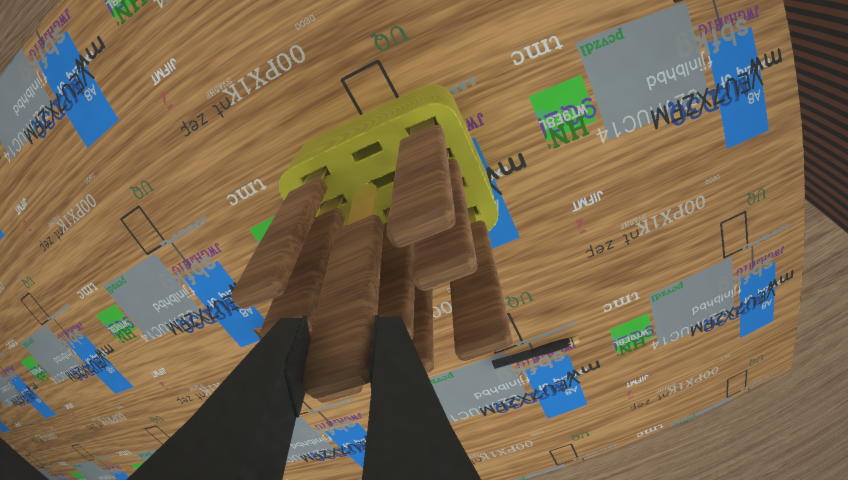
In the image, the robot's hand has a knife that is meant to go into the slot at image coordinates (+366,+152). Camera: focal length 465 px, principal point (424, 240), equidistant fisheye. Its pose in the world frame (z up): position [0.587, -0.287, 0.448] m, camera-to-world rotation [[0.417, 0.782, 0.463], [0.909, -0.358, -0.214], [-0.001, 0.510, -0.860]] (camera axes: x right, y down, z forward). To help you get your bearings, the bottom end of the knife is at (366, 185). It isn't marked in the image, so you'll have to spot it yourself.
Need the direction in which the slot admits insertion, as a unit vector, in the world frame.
[0.00, 0.00, -1.00]
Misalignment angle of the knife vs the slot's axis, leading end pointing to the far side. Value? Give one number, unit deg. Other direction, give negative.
-0.2
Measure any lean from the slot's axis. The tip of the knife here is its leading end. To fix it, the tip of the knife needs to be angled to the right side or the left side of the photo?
It needs to be angled to the right side.
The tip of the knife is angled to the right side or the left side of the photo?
It is angled to the left side.
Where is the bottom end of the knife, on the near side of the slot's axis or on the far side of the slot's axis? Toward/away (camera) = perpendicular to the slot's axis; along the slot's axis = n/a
Far side
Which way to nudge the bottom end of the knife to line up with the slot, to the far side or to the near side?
Near side
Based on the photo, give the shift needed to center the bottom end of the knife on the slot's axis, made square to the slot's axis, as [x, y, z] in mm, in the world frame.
[-12.4, 5.2, 0.0]
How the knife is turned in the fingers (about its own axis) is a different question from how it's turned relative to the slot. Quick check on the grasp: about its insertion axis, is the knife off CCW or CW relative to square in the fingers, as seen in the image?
CCW
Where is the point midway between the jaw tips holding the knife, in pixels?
(343, 338)
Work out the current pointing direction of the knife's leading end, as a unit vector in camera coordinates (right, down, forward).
[-0.04, -0.52, 0.85]
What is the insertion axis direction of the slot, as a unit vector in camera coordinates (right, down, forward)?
[0.00, -0.51, 0.86]
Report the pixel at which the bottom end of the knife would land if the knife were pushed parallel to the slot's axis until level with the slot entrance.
(369, 177)
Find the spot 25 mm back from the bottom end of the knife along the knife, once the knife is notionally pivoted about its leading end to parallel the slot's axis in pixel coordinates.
(360, 208)
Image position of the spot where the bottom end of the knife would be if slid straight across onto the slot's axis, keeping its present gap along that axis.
(364, 159)
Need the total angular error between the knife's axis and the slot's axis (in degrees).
2.3
